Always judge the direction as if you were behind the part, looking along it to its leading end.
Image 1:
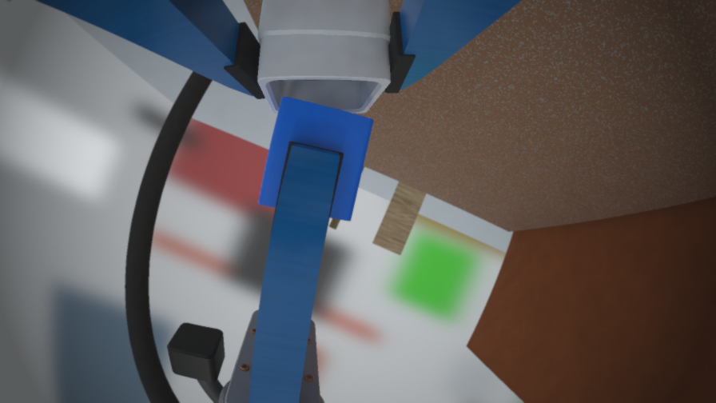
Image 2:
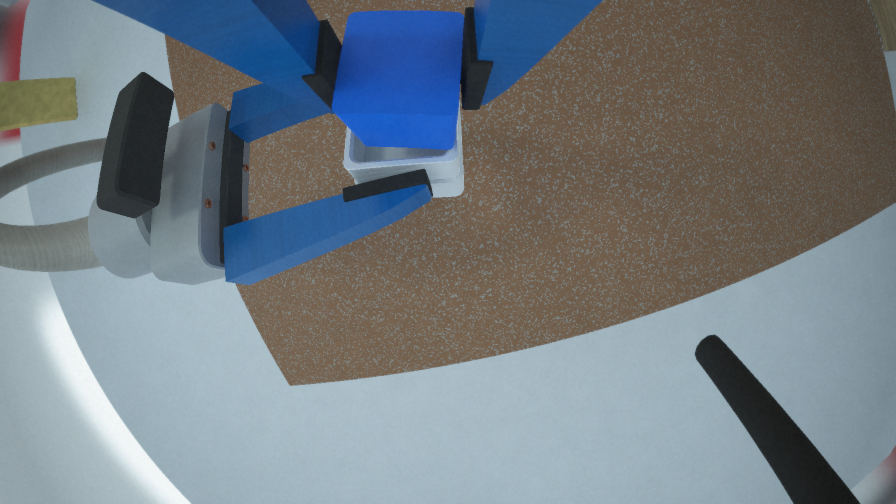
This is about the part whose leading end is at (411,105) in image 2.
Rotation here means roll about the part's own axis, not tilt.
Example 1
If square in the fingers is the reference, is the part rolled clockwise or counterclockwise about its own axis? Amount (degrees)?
5.8° clockwise

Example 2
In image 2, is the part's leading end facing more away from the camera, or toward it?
away
